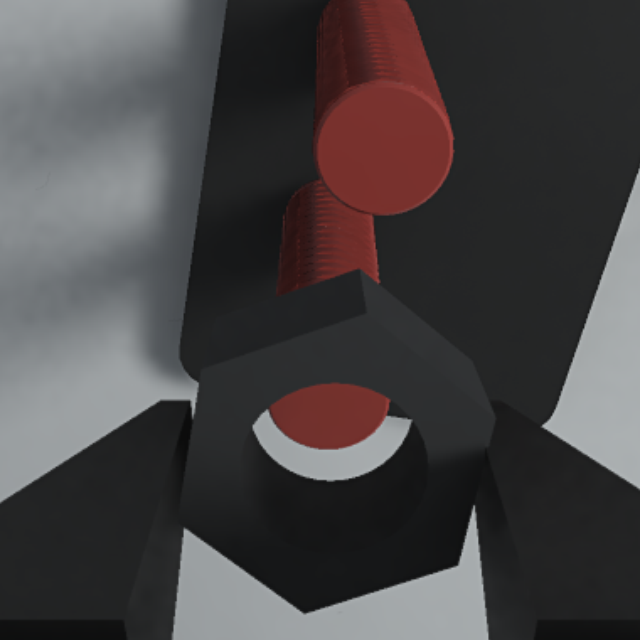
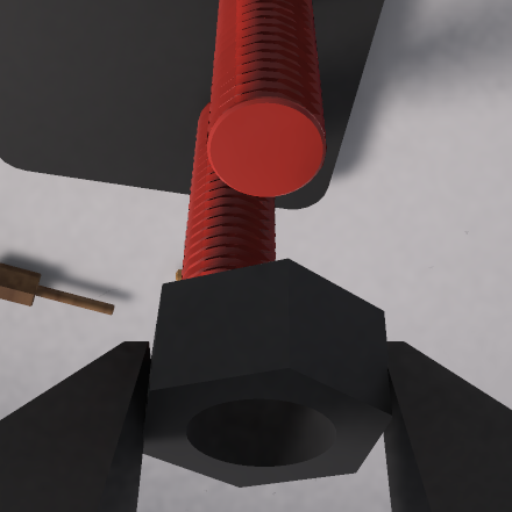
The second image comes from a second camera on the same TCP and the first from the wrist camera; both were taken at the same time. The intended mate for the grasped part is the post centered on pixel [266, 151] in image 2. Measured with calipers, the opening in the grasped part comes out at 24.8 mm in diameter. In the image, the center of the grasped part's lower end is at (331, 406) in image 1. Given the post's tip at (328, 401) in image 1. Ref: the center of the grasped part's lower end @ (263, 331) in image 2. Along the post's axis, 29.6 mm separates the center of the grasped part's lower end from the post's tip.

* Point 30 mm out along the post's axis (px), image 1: (327, 507)
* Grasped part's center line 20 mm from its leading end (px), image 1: (334, 469)
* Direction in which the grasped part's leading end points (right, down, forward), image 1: [-0.02, -0.29, 0.96]
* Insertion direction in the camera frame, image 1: [0.00, -0.45, 0.89]
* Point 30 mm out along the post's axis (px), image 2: (266, 255)
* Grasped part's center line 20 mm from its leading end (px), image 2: (261, 433)
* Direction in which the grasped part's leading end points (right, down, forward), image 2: [0.02, -0.78, 0.63]
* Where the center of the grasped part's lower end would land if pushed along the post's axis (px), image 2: (263, 226)
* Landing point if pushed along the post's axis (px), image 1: (331, 312)
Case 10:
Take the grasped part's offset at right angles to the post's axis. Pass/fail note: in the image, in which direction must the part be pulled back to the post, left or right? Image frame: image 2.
Right
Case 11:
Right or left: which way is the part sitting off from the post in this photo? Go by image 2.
left
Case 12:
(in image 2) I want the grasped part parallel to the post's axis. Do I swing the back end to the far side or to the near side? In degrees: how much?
Near side, 10°
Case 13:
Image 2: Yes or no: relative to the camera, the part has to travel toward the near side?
Yes
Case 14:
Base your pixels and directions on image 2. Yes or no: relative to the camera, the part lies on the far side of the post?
Yes
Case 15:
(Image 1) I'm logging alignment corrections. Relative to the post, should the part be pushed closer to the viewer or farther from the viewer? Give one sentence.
It should be pushed farther from the viewer.
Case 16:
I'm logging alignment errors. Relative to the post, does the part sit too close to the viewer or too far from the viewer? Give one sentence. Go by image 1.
It sits too close to the viewer.
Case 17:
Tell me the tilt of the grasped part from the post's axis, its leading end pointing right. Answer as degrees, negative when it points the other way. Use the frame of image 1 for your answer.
-1
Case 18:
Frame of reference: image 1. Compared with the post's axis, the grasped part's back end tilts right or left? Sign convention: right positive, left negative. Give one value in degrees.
1
